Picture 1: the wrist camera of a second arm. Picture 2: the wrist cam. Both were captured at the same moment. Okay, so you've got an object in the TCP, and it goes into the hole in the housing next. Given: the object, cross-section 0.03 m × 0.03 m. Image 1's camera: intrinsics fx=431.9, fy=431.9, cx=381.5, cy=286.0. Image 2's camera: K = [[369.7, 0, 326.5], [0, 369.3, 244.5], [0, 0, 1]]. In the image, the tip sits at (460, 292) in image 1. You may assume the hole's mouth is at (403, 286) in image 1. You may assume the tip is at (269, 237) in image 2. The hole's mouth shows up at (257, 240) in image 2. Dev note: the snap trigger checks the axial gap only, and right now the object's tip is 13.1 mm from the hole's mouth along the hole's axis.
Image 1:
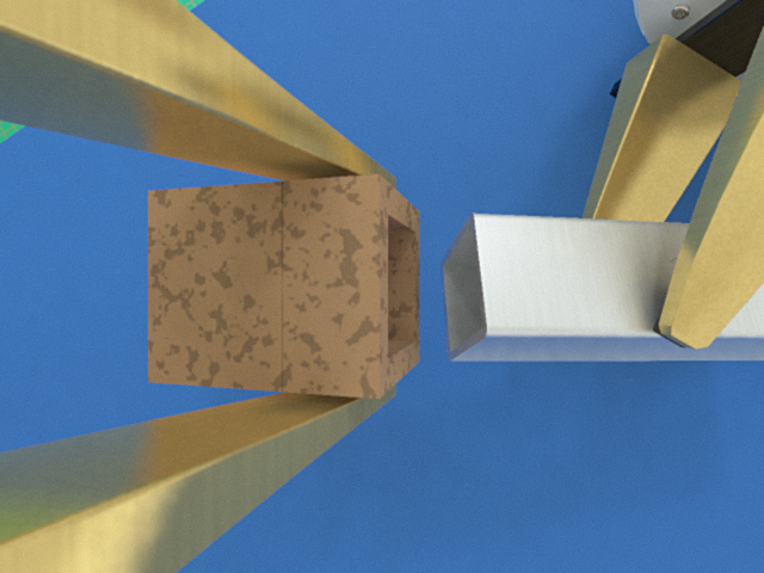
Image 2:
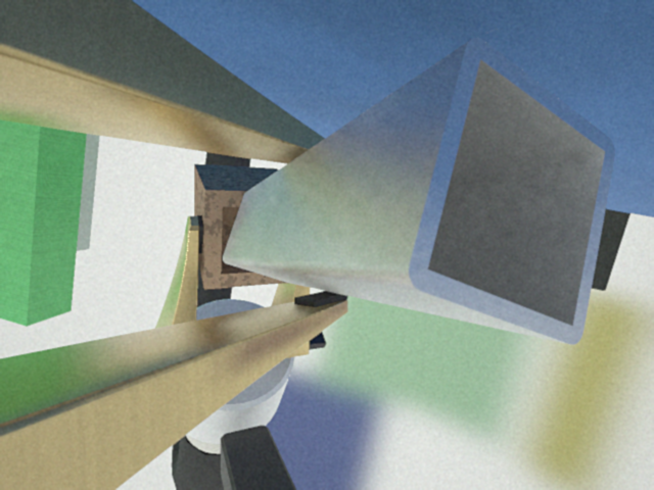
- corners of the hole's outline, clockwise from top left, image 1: (388, 214), (415, 231), (415, 341), (388, 358)
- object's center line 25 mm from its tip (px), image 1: (552, 294)
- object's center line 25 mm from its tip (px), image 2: (289, 234)
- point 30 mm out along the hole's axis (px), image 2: (275, 270)
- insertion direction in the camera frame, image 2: [-0.38, -0.37, 0.85]
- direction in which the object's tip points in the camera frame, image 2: [-0.42, 0.02, 0.91]
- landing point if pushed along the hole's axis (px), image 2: (261, 227)
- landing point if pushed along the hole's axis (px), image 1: (408, 291)
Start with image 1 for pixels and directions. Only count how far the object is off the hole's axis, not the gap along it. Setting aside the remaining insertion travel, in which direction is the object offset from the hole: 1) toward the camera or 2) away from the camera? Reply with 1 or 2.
2
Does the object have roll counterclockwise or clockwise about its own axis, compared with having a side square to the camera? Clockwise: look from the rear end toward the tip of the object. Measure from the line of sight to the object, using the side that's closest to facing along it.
clockwise
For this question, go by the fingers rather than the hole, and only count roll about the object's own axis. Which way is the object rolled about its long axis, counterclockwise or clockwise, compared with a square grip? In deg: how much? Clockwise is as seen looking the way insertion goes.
20.6° clockwise
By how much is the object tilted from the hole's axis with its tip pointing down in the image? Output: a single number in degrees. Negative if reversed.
-1.1
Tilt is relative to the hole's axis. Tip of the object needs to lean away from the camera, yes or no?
Yes
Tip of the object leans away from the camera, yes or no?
No
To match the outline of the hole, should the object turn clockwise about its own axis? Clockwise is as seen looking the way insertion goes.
no
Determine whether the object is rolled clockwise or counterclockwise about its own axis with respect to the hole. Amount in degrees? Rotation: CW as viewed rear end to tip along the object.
20.8° clockwise
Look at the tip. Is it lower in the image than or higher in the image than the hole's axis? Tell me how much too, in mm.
1 mm lower
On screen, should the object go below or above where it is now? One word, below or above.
above
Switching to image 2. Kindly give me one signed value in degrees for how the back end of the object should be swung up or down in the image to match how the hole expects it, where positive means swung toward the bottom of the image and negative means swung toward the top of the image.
+22.6°
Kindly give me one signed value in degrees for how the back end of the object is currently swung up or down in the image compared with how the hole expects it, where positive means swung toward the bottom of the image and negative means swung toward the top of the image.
-22.6°
